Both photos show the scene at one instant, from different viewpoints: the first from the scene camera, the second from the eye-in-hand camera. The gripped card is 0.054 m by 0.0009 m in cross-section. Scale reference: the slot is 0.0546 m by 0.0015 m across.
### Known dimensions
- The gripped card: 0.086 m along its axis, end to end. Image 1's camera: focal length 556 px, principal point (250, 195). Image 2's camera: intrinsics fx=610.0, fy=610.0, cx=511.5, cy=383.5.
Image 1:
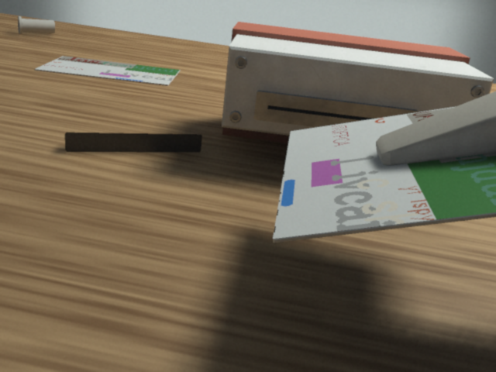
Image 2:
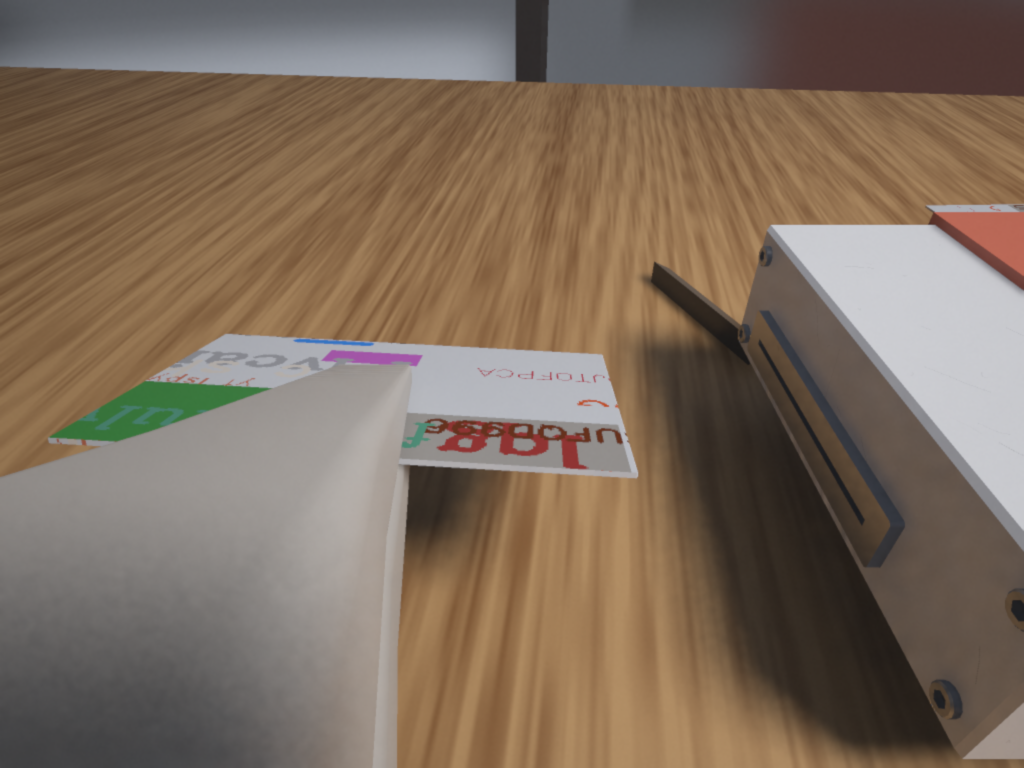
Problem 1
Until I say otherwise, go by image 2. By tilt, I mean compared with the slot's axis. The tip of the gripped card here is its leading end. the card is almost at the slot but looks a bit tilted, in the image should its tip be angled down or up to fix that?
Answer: its tip should be angled up.
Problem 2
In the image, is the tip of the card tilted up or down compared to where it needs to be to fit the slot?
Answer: down
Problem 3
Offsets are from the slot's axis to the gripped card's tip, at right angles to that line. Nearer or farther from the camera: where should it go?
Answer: farther
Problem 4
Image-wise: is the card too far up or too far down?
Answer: Too far up
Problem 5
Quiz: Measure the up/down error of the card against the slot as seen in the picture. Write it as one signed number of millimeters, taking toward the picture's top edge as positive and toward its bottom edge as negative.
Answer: +3 mm
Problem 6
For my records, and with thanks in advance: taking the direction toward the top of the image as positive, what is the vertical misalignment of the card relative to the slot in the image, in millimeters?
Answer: +3 mm
